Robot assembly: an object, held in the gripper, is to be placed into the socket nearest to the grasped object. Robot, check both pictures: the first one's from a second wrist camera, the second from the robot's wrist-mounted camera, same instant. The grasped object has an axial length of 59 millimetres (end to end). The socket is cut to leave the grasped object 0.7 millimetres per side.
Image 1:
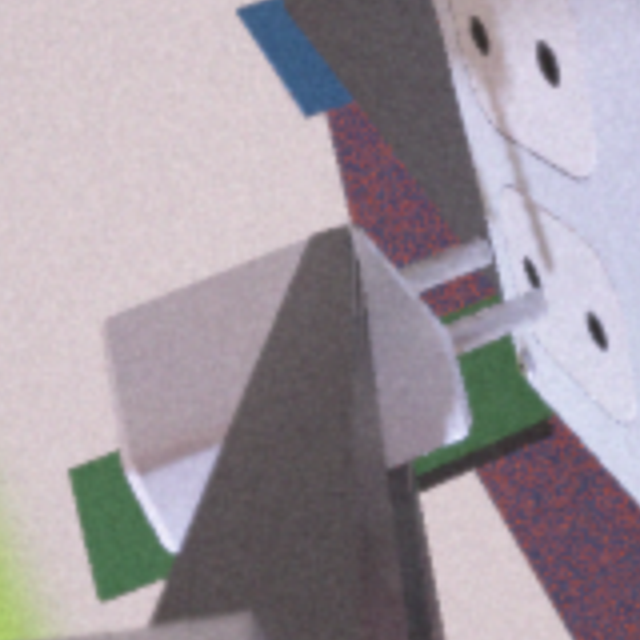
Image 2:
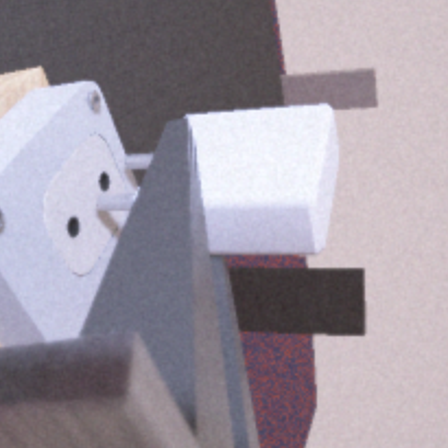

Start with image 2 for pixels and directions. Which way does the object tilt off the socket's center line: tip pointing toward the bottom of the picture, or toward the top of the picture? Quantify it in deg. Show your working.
Tip at [114, 181]
50 mm back along its center line: [291, 174]
If it were straight, that would be at [291, 174]
The difference has a component of 0.0 px toward the bottom of the picture
At about 4.15 px/mm, that's 0.0 / 4.15 = 0.0 mm
Its back end leans asin(0.0 / 50) = 0° that way
Answer: 0°
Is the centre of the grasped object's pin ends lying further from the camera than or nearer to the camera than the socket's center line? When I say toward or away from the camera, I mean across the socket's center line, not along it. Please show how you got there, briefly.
Image 2: tip at [114, 181], socket at [89, 203]
Image 1: tip at [513, 274], socket at [562, 301]
Let g be the gap along the axis, d the offset away from image 2's camera, and s the offset downward in image 2
s ≈ -5.9 mm
In image 2 it looks 6.9 mm out along the axis: 0.82 g + 0.57 d + 0.01 s = 6.9
In image 1 it looks -6.5 mm across the axis (down is positive): -0.95 d - 0.32 s = -6.5
Solving: g = 2.3 mm, d = 8.8 mm
Answer: further
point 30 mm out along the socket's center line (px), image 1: [363, 385]
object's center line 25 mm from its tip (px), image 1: [356, 338]
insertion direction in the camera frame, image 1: [0.92, -0.37, 0.13]
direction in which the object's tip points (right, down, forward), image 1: [0.92, -0.37, 0.13]
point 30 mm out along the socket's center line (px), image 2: [192, 202]
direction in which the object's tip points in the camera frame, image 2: [-0.92, 0.04, 0.39]
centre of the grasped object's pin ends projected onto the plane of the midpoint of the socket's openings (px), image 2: [106, 181]
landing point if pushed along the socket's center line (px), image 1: [528, 268]
